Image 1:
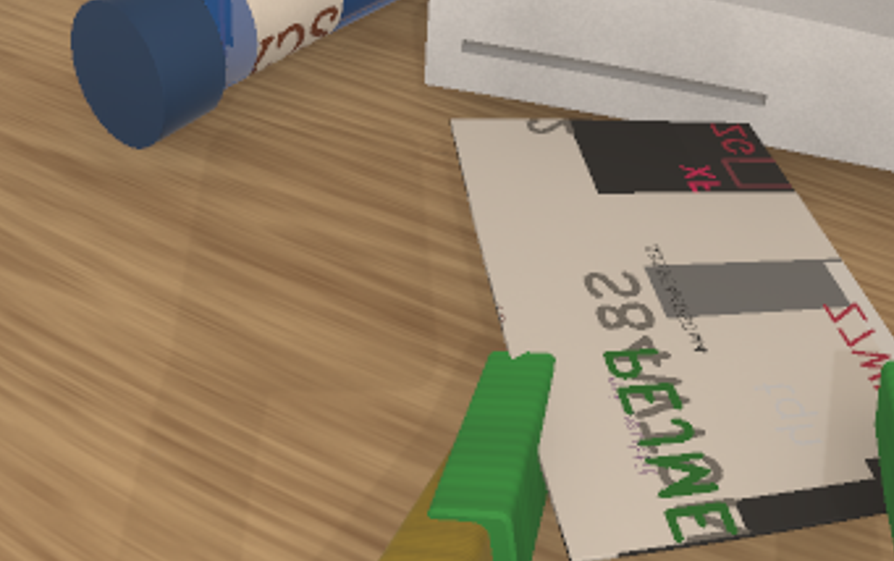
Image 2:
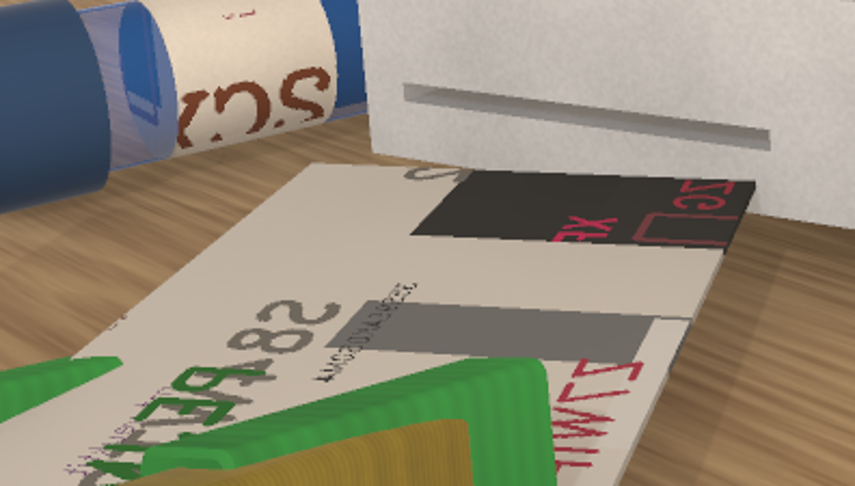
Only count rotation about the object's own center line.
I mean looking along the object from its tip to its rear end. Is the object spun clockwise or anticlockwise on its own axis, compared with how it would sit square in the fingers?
Anticlockwise
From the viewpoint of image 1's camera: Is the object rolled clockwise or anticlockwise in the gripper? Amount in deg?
13° clockwise
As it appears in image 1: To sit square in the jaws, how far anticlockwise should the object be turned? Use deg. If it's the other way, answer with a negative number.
13
